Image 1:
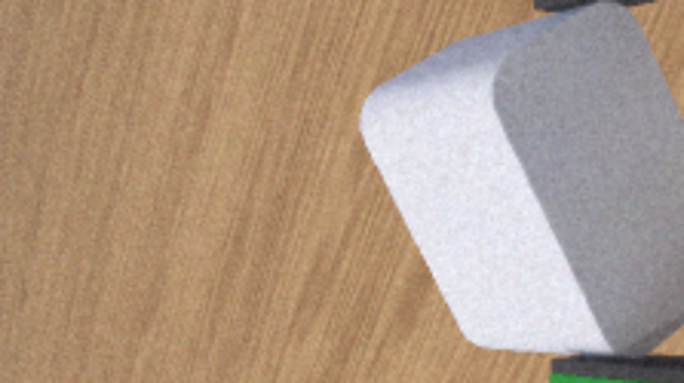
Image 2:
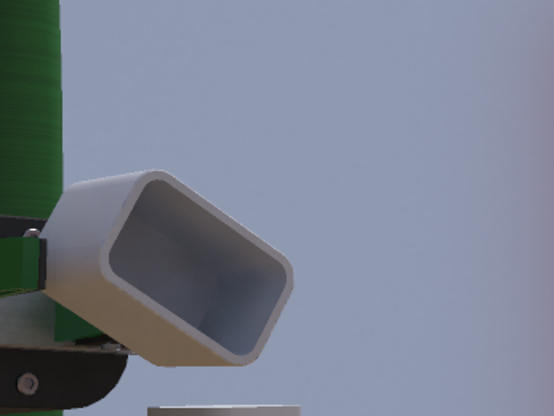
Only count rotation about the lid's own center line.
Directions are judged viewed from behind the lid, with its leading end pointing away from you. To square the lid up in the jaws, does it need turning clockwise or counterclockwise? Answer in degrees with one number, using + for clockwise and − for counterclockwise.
28

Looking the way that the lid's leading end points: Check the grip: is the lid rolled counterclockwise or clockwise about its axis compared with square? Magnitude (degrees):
counterclockwise, 28°

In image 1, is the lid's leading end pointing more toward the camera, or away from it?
away

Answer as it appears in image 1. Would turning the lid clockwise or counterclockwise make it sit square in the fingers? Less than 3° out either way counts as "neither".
clockwise

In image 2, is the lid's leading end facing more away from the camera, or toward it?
toward
